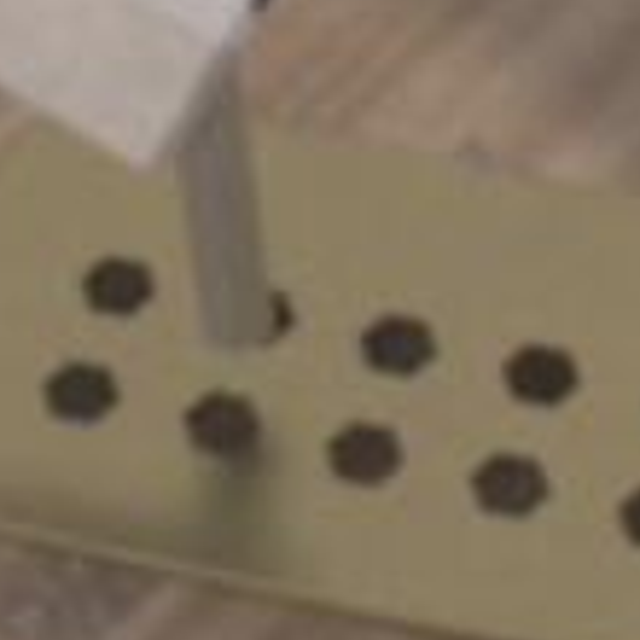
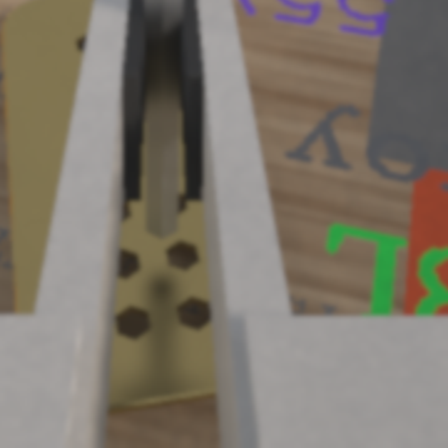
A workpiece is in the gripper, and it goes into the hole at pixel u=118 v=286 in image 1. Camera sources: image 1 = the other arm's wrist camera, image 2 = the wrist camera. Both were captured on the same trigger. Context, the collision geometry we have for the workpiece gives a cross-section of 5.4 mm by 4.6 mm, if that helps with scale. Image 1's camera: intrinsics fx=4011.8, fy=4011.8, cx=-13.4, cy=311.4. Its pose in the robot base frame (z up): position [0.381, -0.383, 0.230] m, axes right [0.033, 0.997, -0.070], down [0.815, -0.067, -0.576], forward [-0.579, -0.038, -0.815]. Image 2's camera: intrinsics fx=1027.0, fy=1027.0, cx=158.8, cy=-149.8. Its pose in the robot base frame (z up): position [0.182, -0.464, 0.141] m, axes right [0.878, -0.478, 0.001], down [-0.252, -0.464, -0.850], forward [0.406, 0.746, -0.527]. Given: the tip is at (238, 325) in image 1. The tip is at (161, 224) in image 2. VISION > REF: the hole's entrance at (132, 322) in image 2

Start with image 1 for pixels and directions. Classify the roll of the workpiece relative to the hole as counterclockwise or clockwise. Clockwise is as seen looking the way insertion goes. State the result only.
clockwise
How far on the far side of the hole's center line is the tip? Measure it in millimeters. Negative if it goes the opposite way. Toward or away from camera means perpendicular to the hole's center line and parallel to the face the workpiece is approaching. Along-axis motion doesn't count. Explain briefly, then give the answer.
Image 1: tip at (238, 325), hole at (118, 286)
Image 2: tip at (161, 224), hole at (132, 322)
Let g be the gap along the axis, d the offset away from image 1's camera, and s the offset to the right in image 1
s ≈ 7.9 mm
In image 1 it looks -3.2 mm out along the axis: 0.58 g + 0.81 d - 0.02 s = -3.2
In image 2 it looks 13.0 mm out along the axis: 0.55 g - 0.36 d + 0.75 s = 13.0
Solving: g = 7.1 mm, d = -8.8 mm
=> -8.8
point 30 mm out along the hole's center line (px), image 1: (97, 6)
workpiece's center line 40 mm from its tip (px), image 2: (163, 35)
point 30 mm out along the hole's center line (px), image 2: (129, 179)
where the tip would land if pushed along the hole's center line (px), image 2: (161, 255)
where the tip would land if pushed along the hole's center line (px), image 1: (240, 386)
